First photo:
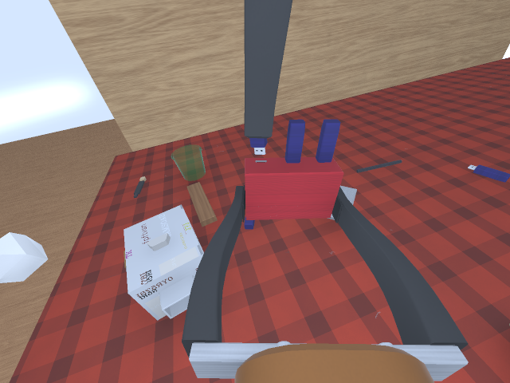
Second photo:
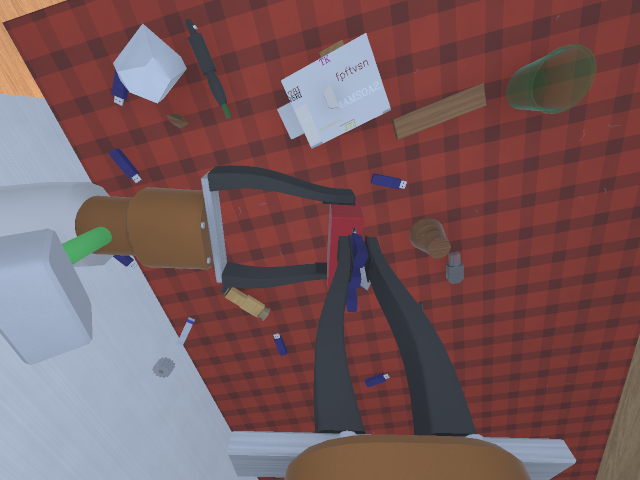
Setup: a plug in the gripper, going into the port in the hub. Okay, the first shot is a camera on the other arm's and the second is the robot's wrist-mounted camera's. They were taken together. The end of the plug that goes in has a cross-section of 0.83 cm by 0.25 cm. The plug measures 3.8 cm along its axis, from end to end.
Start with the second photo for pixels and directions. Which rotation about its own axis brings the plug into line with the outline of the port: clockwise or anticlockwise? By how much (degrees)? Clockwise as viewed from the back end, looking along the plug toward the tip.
Anticlockwise, 19.0°

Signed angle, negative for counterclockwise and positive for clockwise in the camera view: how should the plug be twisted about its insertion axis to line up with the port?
-19.0°

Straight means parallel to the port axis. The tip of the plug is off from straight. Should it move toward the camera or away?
toward

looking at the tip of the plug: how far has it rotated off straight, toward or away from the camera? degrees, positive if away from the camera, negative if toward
+6.9°

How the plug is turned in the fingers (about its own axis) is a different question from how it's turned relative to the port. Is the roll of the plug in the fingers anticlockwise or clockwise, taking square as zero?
Clockwise
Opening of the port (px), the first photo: (261, 161)
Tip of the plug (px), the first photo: (260, 154)
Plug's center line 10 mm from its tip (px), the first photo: (258, 141)
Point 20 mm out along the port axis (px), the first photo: (261, 136)
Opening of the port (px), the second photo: (354, 232)
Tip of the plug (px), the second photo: (353, 236)
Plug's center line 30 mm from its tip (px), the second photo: (358, 254)
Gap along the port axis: 7 mm
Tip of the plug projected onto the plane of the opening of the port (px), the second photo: (352, 231)
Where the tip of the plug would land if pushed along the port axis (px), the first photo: (260, 162)
